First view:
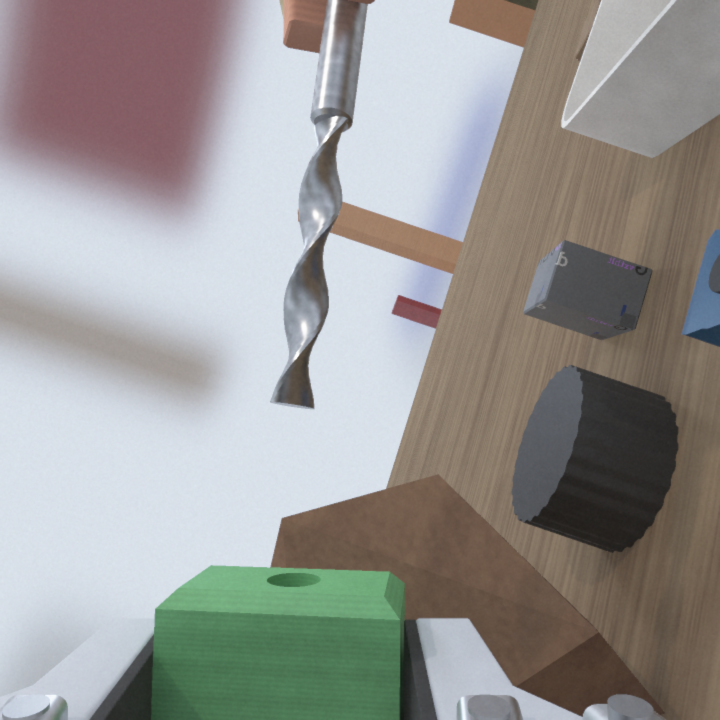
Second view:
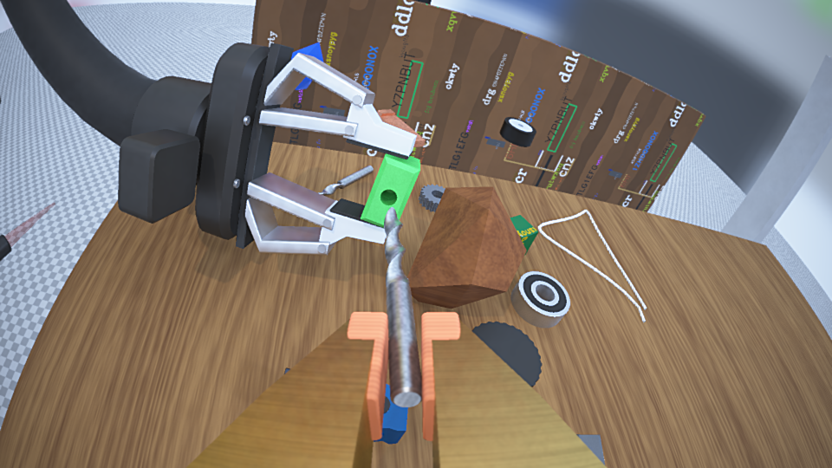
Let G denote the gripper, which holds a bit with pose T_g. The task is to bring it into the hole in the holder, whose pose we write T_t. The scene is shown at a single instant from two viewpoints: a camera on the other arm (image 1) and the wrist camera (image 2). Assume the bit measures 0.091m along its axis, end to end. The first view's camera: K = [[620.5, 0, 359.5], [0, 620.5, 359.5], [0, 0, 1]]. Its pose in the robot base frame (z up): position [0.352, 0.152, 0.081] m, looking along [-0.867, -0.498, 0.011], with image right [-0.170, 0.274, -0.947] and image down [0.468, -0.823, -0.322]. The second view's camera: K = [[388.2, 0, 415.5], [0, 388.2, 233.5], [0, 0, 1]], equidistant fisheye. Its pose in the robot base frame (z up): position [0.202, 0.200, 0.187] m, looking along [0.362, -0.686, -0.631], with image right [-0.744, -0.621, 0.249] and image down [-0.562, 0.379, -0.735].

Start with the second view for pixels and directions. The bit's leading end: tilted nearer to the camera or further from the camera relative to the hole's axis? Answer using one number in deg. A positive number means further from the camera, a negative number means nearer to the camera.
-6
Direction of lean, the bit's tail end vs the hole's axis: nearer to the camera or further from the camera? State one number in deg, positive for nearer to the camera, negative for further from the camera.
-6
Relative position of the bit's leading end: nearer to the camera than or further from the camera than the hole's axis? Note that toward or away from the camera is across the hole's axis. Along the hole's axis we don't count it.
nearer
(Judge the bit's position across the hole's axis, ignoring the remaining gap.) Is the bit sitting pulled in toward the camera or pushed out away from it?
Pulled in toward the camera, 1 mm.
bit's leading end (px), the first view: (292, 405)
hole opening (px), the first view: (294, 579)
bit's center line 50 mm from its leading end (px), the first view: (330, 125)
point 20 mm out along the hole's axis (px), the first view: (296, 445)
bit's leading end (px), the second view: (392, 215)
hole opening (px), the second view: (388, 197)
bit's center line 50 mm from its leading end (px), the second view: (398, 289)
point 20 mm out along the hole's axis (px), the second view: (385, 210)
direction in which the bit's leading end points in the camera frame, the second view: [-0.08, -0.49, 0.87]
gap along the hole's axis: 26 mm
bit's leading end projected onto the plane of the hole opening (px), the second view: (395, 197)
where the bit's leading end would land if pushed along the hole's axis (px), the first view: (289, 574)
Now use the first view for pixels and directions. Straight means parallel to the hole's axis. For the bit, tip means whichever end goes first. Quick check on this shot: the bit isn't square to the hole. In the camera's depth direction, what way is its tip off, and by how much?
Toward the camera, 6°
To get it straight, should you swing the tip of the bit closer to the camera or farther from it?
farther
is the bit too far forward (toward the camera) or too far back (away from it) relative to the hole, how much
too far back, 3 mm
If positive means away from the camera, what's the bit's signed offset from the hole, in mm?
+3 mm
